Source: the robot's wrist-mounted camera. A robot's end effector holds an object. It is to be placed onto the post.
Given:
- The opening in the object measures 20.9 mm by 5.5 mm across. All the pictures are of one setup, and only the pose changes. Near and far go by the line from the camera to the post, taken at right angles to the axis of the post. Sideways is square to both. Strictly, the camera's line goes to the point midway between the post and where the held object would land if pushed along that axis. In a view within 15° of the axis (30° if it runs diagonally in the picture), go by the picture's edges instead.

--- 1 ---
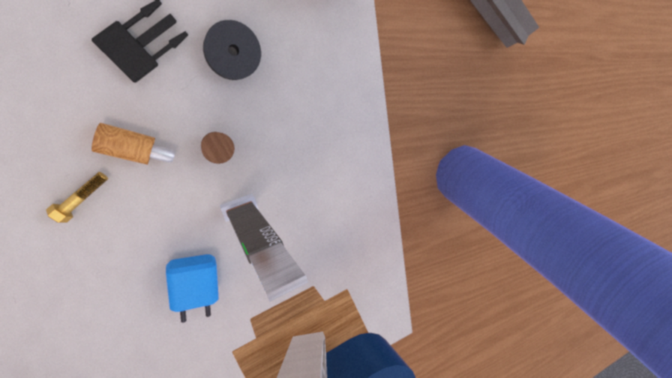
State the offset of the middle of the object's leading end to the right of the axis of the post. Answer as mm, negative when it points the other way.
-5.5
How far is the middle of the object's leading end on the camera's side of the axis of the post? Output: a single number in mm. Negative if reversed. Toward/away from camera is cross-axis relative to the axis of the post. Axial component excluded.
-0.4
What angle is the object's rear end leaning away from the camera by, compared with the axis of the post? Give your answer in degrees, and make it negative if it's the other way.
2
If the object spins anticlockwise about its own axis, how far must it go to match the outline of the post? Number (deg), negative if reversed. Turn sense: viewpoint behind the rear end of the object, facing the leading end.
-1
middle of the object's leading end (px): (287, 313)
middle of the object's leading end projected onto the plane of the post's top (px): (278, 295)

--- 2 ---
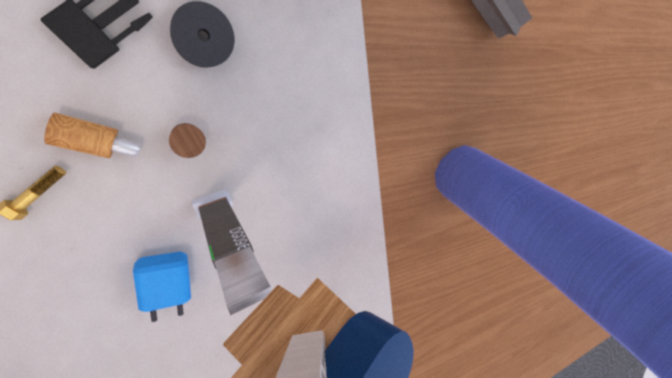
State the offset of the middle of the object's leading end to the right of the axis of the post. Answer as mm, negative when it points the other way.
0.0
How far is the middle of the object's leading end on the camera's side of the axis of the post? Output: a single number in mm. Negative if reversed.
0.0
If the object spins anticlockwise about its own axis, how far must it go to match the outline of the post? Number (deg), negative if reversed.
-13
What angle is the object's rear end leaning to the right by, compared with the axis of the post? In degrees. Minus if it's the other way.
19
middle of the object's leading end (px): (259, 321)
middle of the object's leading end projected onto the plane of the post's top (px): (251, 300)

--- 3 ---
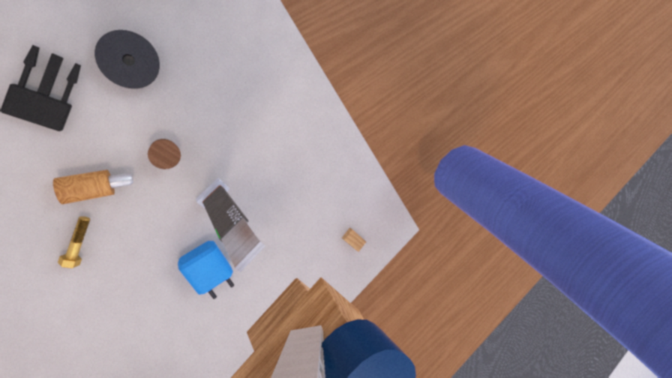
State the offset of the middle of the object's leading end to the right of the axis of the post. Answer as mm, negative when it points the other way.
-0.4
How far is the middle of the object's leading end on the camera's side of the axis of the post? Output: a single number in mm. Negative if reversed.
0.2
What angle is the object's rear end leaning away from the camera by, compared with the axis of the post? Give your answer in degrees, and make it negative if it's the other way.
0
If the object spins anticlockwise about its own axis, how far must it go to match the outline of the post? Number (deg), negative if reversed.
0
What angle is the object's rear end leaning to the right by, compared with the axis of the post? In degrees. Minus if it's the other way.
0
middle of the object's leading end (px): (282, 311)
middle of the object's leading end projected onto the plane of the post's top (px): (249, 257)

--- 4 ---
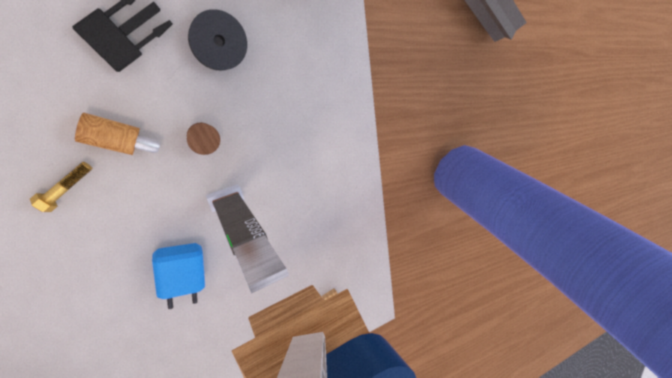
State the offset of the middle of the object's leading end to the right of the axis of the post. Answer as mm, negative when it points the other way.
0.0
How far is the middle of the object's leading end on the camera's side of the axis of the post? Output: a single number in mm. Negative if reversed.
0.0
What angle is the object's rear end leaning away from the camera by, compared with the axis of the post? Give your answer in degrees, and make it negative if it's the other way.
0
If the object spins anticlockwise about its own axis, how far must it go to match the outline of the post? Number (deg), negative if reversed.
0
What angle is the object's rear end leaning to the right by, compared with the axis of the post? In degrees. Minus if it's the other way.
0
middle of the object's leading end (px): (285, 311)
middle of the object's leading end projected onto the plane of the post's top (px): (269, 280)

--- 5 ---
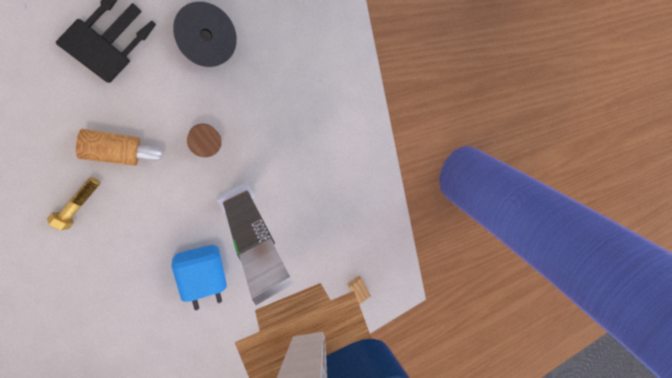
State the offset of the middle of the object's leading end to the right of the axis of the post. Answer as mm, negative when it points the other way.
4.8
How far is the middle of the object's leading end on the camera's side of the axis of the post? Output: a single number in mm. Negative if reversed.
0.3
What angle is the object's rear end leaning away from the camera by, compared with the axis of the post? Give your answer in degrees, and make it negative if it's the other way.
0
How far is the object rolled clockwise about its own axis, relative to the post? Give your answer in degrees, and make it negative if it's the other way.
9
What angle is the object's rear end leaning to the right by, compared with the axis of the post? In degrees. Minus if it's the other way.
-2
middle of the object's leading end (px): (292, 307)
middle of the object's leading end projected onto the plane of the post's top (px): (282, 285)

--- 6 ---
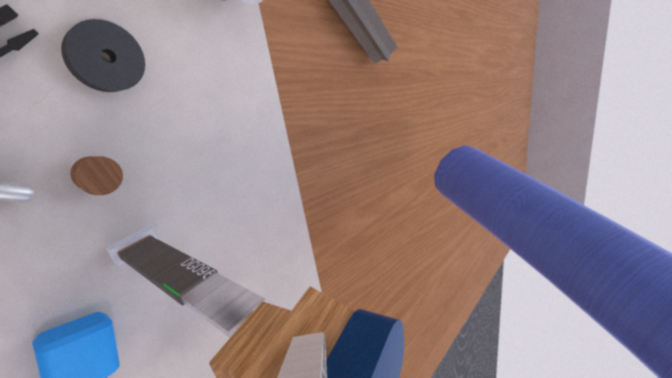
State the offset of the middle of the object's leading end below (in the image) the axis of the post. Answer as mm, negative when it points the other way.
8.0
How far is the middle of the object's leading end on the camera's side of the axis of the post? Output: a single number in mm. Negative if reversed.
5.0
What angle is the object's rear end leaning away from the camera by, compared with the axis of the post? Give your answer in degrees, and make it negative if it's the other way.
8
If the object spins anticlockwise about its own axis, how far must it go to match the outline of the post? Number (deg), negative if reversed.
0
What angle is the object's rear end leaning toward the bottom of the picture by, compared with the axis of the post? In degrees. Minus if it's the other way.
-9
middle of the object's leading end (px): (242, 340)
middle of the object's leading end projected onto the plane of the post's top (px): (230, 331)

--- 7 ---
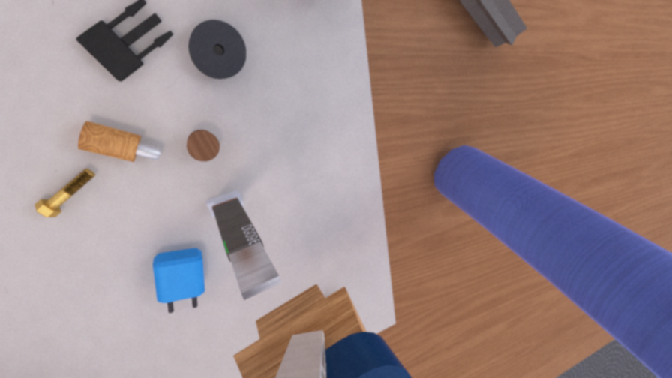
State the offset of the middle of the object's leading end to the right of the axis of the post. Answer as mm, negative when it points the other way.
7.7
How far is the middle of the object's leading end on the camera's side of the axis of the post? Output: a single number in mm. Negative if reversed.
0.8
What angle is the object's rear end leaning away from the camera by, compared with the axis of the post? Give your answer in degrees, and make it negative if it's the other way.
-3
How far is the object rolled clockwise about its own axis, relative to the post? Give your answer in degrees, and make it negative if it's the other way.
-9
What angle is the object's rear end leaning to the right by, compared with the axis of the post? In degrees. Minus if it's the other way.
-4
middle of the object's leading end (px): (293, 312)
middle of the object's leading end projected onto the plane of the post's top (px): (275, 279)

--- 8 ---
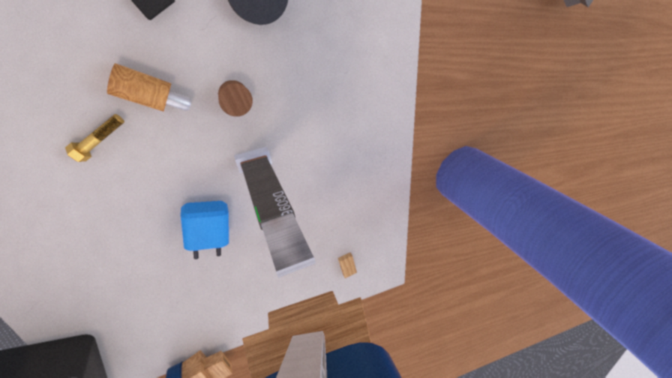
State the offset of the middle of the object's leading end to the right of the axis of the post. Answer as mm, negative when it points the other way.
-4.0
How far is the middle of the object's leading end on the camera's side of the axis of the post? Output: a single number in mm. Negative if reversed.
-2.8
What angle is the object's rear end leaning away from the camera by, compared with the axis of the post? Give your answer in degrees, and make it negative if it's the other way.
-16
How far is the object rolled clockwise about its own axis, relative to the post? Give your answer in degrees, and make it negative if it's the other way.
0
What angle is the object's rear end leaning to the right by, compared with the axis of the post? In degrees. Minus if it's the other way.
-4
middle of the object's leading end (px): (304, 313)
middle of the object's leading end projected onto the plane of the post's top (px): (290, 274)
